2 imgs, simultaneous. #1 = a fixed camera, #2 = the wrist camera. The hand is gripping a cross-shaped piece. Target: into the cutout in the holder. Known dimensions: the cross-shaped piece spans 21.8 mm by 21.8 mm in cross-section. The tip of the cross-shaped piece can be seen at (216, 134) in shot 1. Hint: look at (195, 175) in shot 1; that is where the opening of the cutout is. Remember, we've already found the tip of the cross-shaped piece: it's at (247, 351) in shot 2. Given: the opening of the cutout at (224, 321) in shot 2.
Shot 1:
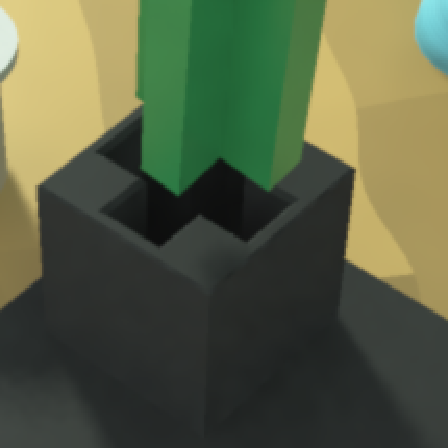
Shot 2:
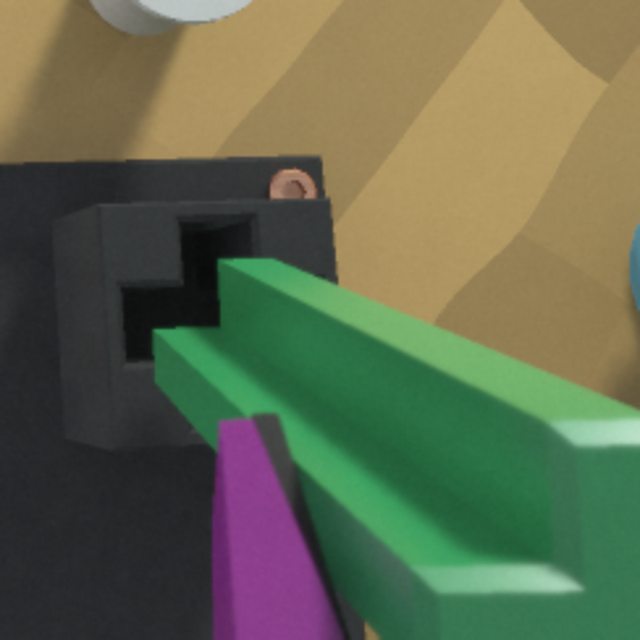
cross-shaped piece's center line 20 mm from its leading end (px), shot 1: (226, 27)
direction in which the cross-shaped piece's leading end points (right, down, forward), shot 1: [0.03, 0.44, 0.90]
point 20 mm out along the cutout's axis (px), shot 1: (199, 55)
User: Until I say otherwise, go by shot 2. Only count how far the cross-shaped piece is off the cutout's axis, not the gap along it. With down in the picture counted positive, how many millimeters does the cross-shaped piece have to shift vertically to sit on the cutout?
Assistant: -3.6 mm
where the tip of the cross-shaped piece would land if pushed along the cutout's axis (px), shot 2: (222, 351)
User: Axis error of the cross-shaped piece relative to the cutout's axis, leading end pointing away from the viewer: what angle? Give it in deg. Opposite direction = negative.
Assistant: 6.8
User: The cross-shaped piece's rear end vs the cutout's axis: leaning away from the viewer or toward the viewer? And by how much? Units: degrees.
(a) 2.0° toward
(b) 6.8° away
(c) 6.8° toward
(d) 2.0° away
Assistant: c
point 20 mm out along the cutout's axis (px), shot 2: (277, 318)
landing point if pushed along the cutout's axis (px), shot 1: (214, 190)
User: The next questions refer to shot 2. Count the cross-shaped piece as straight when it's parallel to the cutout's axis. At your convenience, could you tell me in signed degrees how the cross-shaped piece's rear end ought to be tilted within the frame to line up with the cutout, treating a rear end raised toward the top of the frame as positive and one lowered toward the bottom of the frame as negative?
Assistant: +7.9°
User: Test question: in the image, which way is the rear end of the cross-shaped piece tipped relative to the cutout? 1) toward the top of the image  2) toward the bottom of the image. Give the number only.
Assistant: 2
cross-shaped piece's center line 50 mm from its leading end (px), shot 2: (362, 436)
